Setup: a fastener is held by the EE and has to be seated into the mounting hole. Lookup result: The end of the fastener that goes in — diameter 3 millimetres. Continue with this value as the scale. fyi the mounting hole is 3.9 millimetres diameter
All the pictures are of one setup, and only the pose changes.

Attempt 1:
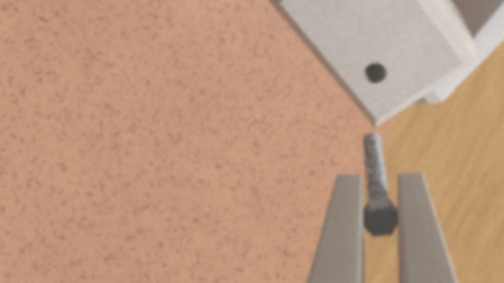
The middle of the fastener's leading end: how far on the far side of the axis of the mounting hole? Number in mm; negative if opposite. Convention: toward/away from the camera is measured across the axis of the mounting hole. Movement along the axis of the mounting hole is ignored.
3.1
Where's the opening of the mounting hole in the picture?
[375, 73]
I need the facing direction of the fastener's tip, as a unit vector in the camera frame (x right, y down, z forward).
[-0.03, -0.48, 0.88]

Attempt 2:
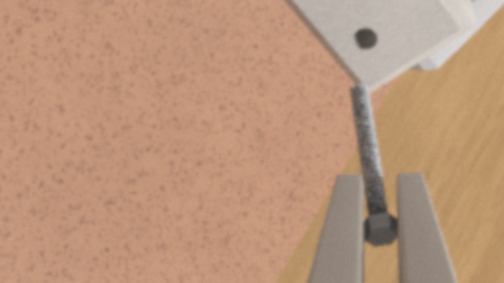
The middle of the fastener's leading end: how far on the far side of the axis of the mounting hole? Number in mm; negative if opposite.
2.4
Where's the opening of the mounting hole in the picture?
[365, 38]
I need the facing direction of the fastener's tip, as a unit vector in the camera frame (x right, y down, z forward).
[-0.12, -0.84, 0.52]

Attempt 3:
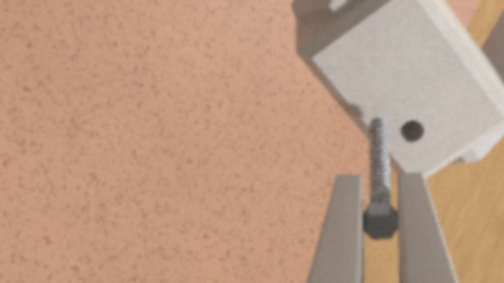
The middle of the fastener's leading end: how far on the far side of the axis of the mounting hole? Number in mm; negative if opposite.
-3.8
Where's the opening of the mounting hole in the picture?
[412, 131]
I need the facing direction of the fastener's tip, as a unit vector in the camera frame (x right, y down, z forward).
[0.01, -0.60, 0.80]

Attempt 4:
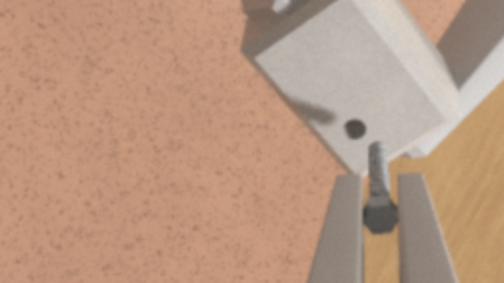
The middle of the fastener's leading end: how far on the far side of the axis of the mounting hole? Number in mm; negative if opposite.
-0.2
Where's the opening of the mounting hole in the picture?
[354, 129]
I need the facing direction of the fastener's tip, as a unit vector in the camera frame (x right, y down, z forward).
[0.00, -0.42, 0.91]

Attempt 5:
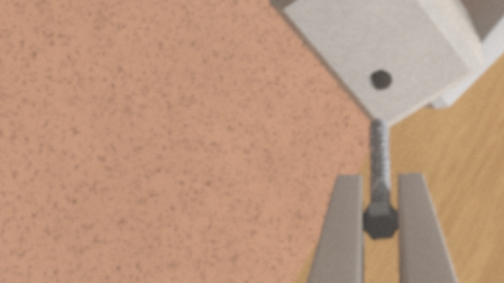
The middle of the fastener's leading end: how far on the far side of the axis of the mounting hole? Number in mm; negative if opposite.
0.1
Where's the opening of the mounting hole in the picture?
[380, 80]
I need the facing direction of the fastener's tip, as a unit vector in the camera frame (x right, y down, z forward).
[0.01, -0.59, 0.81]

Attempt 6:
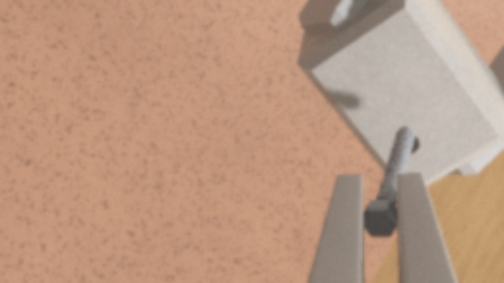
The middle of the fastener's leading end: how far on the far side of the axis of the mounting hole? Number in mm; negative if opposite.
-5.5
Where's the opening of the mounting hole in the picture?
[407, 144]
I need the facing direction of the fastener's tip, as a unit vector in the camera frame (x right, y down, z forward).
[0.18, -0.53, 0.83]

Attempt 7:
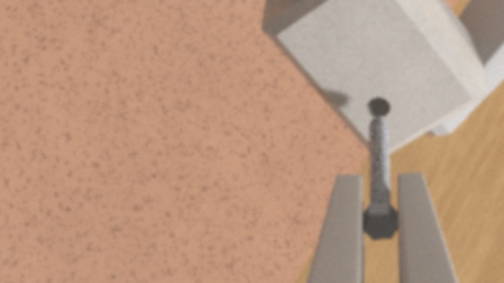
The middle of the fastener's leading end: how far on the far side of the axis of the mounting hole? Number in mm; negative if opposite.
0.0
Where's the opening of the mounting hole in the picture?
[378, 107]
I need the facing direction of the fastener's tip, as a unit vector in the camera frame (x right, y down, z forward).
[0.01, -0.60, 0.80]

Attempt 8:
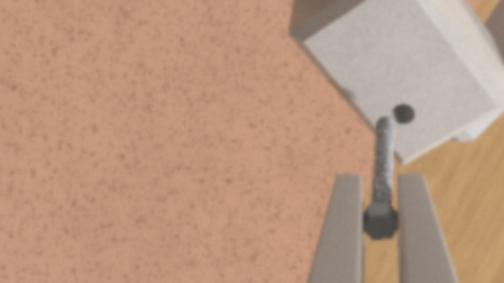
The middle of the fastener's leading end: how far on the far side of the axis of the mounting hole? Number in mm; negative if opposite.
-1.7
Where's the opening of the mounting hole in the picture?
[403, 114]
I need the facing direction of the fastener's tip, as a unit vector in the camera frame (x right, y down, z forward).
[0.05, -0.61, 0.79]
